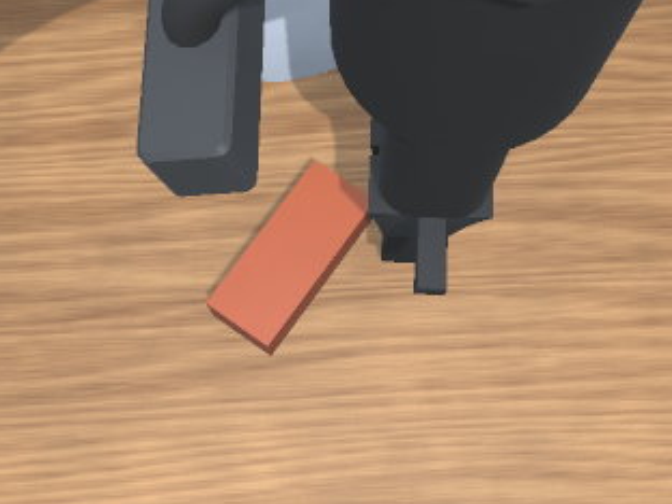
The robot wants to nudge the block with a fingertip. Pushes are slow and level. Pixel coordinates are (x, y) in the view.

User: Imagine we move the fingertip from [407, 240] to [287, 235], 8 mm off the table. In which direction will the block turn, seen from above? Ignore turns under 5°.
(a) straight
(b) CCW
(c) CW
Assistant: b
